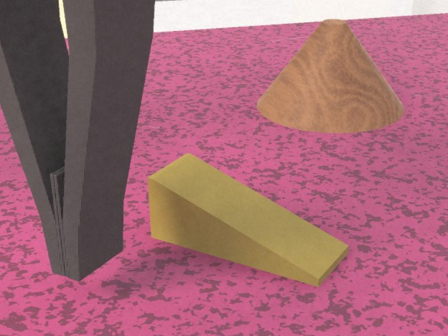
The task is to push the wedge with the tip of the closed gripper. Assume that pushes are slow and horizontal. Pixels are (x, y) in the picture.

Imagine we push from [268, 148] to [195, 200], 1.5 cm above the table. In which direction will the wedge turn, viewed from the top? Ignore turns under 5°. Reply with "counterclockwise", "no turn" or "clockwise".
counterclockwise
